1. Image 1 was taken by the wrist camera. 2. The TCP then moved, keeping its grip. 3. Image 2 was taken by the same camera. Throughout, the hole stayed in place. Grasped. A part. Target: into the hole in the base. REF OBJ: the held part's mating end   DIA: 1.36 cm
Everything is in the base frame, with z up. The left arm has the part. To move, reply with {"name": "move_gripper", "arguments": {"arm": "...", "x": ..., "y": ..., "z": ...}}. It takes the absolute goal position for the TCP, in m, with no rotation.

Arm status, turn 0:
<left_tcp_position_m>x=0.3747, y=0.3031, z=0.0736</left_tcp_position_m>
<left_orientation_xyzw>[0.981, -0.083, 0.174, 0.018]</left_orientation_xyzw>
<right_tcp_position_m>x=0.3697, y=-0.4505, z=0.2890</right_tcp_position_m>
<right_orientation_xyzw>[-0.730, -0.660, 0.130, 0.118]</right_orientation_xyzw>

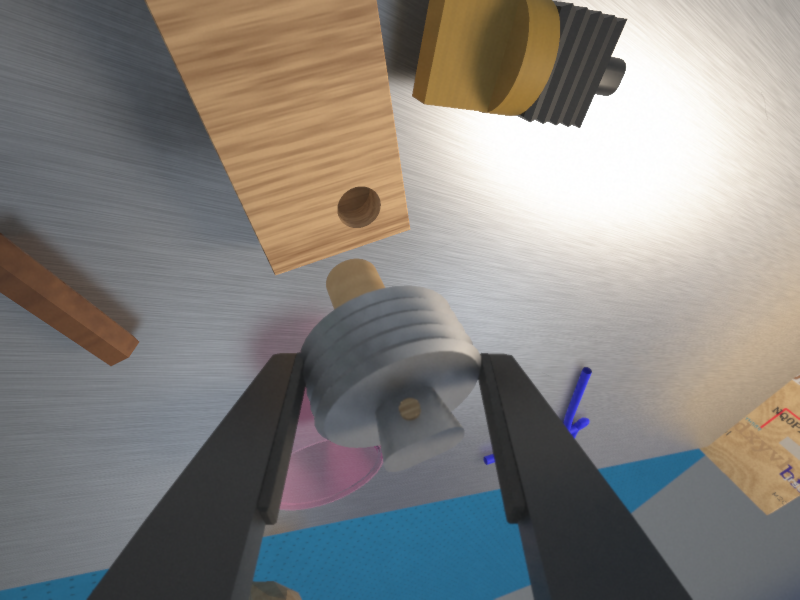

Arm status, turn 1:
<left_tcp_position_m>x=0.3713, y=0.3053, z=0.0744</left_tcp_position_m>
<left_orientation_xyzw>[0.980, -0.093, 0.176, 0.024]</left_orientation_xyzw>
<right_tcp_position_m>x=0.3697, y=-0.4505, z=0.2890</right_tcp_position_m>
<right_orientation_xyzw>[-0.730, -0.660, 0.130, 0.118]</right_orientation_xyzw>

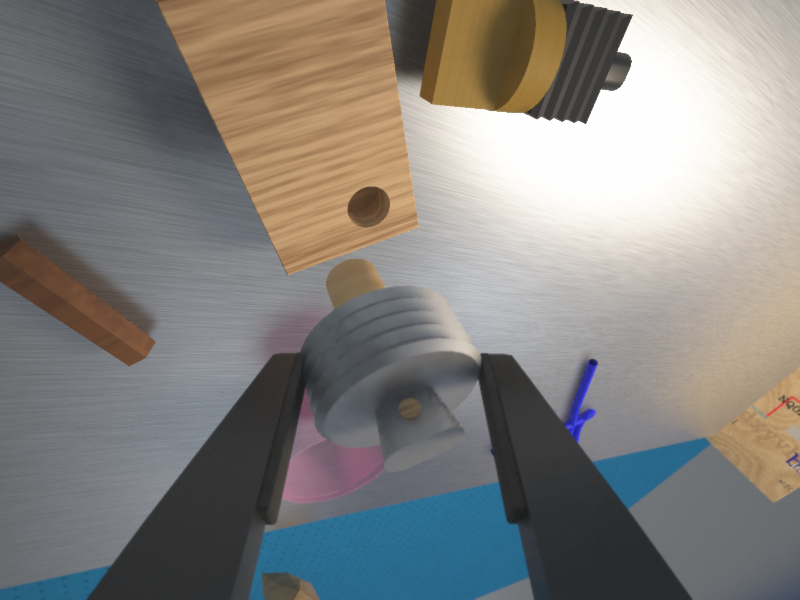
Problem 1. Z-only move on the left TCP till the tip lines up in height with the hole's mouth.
{"name": "move_gripper", "arguments": {"arm": "left", "x": 0.3713, "y": 0.3053, "z": 0.0463}}

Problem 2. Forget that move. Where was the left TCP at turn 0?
x=0.3747, y=0.3031, z=0.0736

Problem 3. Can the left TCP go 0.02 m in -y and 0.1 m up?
{"name": "move_gripper", "arguments": {"arm": "left", "x": 0.3713, "y": 0.2853, "z": 0.1744}}

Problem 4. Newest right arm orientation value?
[-0.730, -0.660, 0.130, 0.118]
